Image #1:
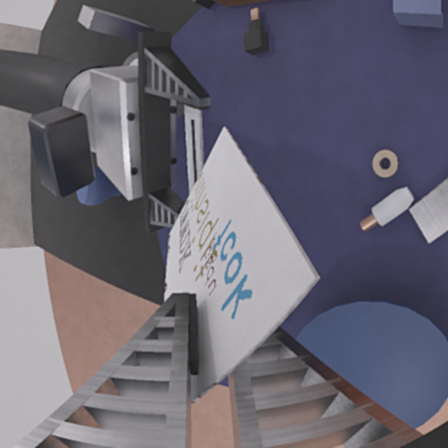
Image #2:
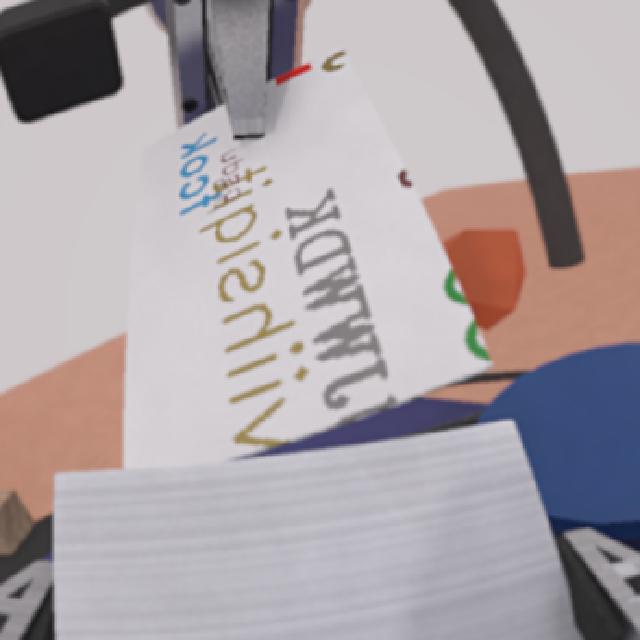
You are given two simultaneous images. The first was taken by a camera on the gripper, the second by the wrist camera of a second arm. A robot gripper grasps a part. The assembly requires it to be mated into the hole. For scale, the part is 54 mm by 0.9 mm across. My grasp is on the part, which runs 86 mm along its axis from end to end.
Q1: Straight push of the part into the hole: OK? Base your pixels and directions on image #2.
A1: Not yet. Twist the part 28 degrees counterclockwise, as seen from its tail end. Then guide it straight in.
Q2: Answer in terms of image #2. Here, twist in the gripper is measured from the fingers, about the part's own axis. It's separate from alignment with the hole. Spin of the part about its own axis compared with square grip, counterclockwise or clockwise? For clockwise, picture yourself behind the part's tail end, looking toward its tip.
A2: Clockwise
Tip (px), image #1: [195, 185]
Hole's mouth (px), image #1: [195, 182]
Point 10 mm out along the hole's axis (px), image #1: [196, 193]
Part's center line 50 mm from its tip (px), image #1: [202, 260]
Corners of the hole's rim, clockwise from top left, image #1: [191, 121], [194, 121], [200, 234], [197, 234]
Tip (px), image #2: [288, 442]
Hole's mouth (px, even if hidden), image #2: [291, 461]
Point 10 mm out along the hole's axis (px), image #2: [280, 391]
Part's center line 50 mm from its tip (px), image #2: [250, 190]
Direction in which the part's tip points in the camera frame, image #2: [0.18, 0.78, -0.60]
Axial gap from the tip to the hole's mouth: 0.25 cm
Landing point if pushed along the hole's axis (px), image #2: [291, 460]
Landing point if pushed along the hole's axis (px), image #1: [195, 182]
